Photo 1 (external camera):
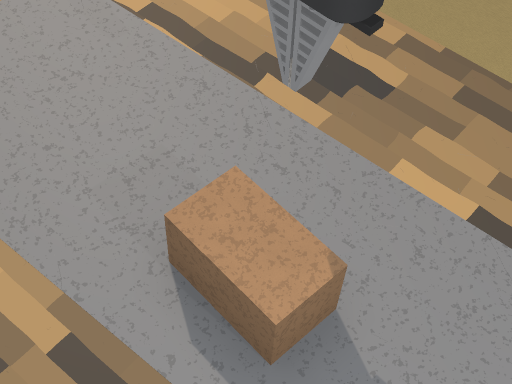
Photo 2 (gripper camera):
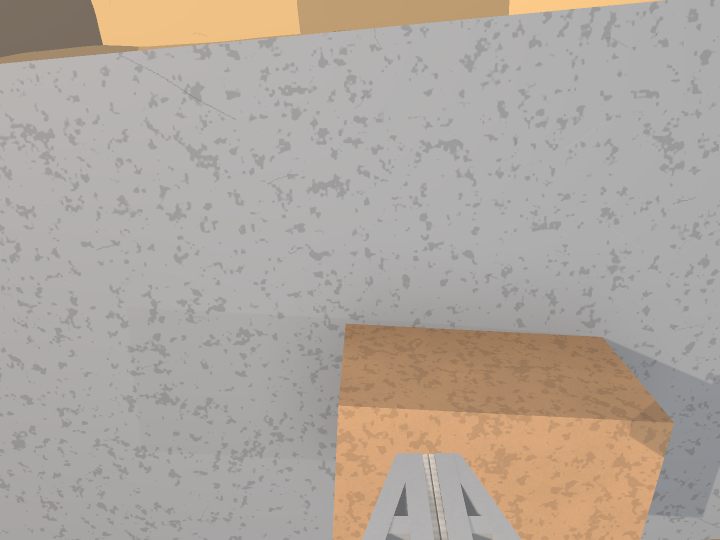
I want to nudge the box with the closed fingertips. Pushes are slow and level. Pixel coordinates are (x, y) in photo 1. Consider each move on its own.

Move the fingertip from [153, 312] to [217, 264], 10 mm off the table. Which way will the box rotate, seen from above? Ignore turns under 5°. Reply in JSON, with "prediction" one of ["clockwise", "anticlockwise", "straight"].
{"prediction": "clockwise"}

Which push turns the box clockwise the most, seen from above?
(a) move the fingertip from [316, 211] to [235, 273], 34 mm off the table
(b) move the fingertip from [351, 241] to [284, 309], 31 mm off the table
(b)
